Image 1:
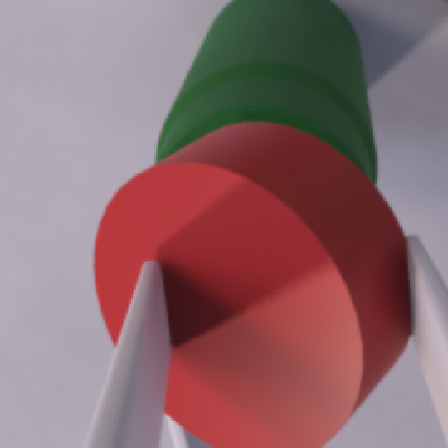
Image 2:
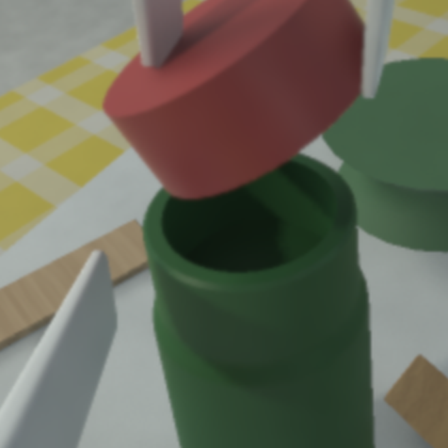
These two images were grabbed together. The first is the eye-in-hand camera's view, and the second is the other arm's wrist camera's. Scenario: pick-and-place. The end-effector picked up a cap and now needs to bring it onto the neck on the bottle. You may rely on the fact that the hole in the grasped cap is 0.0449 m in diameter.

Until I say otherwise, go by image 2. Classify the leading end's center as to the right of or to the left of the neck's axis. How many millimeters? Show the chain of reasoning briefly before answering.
Leading end at (268, 109), neck at (249, 209)
Gap along the axis ≈ 23.5 mm
Pushed straight on, it lands at (278, 205)
Its miss has a component of 29.3 px right
Scale that way ≈ 4.9 px/mm
Offset = 29.3 / 4.9 = 6.0 mm
Answer: 6.0 mm right

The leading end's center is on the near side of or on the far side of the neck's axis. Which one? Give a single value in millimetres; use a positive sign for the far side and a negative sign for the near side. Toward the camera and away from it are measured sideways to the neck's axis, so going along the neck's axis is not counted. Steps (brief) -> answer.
Image 2: leading end at (268, 109), neck at (249, 209)
Image 1: leading end at (282, 260), neck at (258, 217)
Let g be the gap along the axis, d the offset away from image 2's camera, and s the offset to the right in image 2
s ≈ 6.0 mm
In image 2 it looks 18.1 mm out along the axis: 0.77 g + 0.64 d - 0.01 s = 18.1
In image 1 it looks 6.4 mm out along the axis: 0.4 g - 0.77 d - 0.5 s = 6.4
Solving: g = 23.6 mm, d = 0.0 mm
Answer: 0.0

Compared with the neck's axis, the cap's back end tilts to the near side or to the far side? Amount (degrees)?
10 deg to the far side

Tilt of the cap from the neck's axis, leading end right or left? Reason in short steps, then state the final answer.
Leading end at (268, 109)
10 mm back along its center line: (239, 68)
If it were straight, that would be at (263, 64)
The difference has a component of 24.4 px left
At about 5.4 px/mm, that's 24.4 / 5.4 = 4.5 mm
Its back end leans asin(4.5 / 10) = 27° that way, so its leading end points right
Answer: right
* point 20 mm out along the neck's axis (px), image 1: (251, 264)
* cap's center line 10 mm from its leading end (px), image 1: (249, 287)
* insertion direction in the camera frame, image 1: [0.06, -0.24, 0.97]
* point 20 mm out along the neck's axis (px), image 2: (238, 129)
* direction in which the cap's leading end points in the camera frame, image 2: [0.53, 0.78, 0.33]
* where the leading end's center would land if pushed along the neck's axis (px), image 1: (286, 204)

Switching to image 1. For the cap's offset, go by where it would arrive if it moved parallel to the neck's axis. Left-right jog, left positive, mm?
5.1 mm

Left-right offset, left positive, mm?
-5.1 mm

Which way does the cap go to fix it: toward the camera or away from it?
Away from the camera, 3.2 mm.

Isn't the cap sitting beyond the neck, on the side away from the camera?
No
